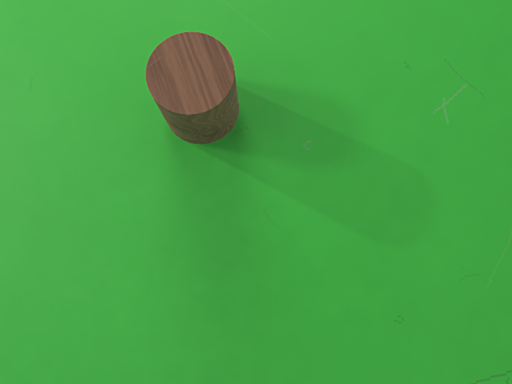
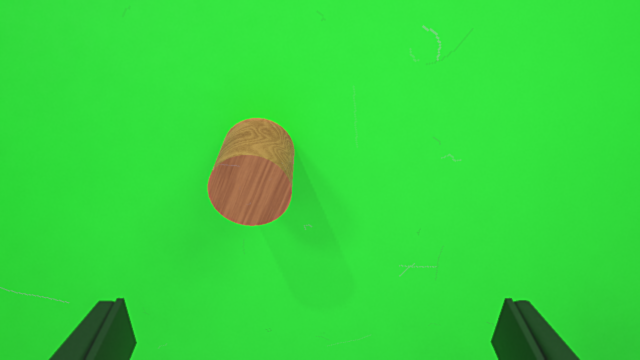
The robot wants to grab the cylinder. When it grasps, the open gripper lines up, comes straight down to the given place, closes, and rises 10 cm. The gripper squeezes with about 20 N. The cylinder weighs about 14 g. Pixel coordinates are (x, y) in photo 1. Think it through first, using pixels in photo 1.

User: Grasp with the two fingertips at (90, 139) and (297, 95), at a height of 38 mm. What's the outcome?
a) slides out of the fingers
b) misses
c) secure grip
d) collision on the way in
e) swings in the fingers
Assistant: Way in: clear.
Between the pads: nothing. They close 5 mm short of it.
Answer: b
